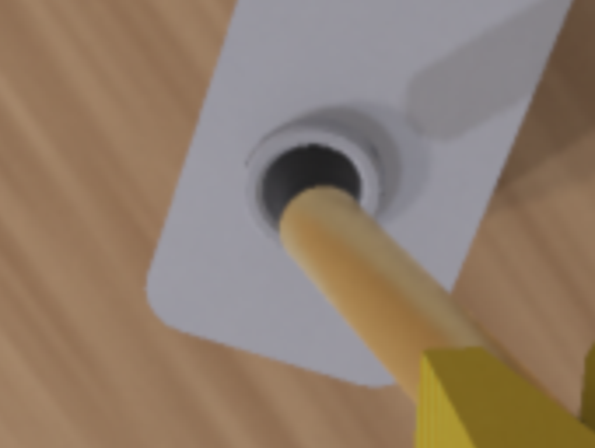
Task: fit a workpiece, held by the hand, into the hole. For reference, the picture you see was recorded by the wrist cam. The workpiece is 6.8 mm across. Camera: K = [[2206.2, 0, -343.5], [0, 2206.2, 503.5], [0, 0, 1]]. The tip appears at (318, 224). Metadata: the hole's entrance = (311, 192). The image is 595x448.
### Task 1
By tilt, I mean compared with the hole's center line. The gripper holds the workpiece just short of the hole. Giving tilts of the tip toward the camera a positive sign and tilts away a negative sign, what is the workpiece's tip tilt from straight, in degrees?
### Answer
-10°

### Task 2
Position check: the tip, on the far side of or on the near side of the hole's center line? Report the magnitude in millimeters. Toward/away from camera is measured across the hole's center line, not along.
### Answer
0.6 mm to the near side

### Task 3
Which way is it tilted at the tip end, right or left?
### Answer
left

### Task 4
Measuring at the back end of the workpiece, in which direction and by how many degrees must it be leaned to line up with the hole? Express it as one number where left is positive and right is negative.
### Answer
+16°
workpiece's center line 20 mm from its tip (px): (383, 293)
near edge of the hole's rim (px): (320, 146)
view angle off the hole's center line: 22°
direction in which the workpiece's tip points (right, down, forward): [0.03, -0.38, 0.92]
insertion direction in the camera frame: [0.32, -0.49, 0.81]
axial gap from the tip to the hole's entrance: 8.1 mm
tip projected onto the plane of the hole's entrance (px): (325, 187)
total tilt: 19°
